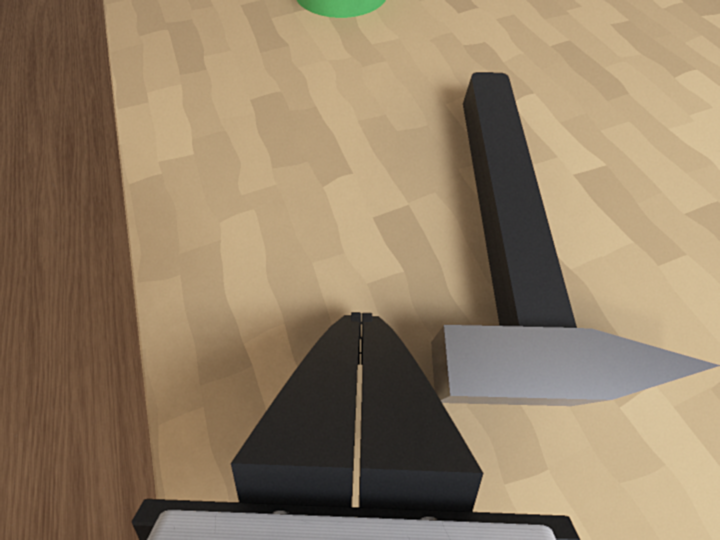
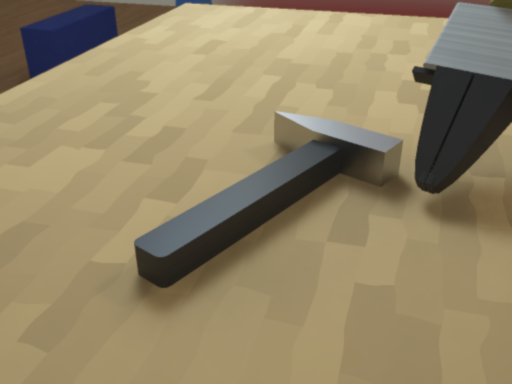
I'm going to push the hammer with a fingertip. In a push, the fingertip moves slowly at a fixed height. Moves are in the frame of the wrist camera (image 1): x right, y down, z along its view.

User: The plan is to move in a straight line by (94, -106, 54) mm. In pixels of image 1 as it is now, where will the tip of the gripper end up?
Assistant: (505, 147)

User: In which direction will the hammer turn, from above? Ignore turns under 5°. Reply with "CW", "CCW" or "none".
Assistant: CW
